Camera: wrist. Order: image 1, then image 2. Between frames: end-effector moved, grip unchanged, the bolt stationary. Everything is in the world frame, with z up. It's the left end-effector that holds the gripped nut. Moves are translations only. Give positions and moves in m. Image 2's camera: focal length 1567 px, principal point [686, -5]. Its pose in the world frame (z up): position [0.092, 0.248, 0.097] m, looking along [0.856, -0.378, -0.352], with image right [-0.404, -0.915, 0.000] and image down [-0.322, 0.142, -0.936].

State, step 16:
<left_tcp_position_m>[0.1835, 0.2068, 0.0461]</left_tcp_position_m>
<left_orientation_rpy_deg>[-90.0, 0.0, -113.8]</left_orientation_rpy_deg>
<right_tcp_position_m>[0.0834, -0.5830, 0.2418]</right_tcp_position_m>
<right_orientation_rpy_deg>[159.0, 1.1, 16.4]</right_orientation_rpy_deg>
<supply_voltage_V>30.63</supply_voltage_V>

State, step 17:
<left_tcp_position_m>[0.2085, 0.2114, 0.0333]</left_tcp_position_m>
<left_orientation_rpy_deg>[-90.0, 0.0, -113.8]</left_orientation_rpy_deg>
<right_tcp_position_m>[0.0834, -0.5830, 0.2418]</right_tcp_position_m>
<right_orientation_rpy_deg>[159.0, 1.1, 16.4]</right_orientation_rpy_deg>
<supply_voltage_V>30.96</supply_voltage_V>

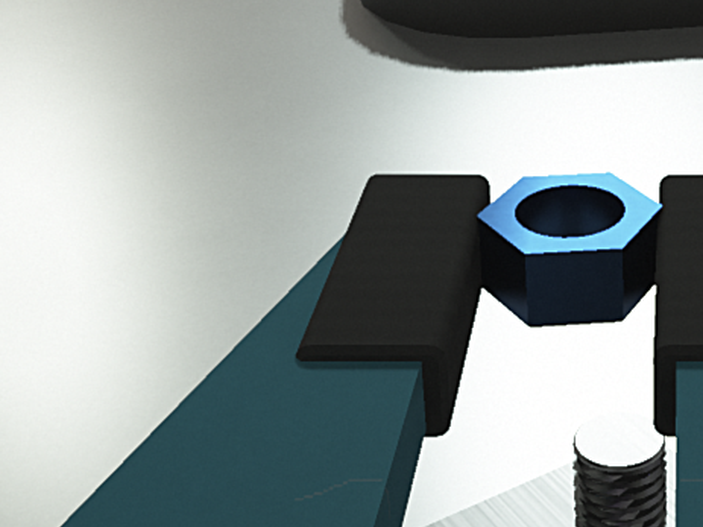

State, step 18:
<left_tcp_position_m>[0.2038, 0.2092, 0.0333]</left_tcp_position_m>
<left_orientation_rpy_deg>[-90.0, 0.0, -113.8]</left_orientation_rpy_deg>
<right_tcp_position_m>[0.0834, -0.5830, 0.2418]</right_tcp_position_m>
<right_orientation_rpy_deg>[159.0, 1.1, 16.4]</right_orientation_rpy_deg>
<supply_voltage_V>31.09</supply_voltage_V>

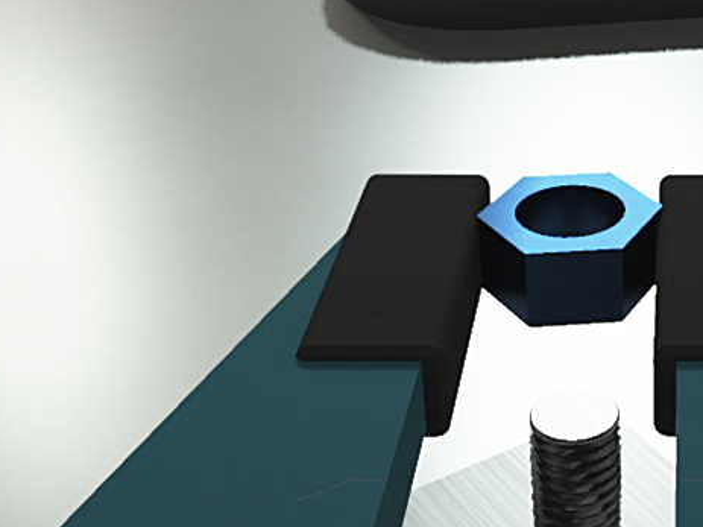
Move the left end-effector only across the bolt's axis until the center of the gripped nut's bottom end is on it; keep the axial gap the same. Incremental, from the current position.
[0.0001, 0.0001, 0.0000]

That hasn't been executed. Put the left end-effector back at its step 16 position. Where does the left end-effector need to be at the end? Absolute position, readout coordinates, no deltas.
[0.1835, 0.2068, 0.0461]
